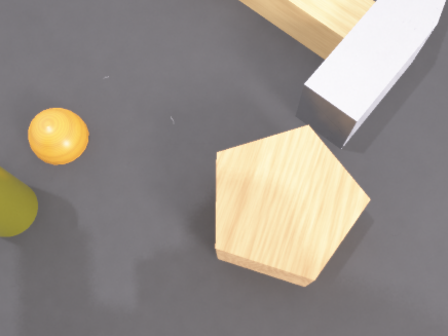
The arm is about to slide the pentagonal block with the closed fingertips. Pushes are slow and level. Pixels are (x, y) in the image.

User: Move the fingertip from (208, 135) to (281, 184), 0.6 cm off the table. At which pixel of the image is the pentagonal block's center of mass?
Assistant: (281, 207)

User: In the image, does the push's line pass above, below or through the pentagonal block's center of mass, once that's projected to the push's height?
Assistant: Above it

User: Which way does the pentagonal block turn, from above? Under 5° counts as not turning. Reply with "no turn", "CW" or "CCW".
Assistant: CW
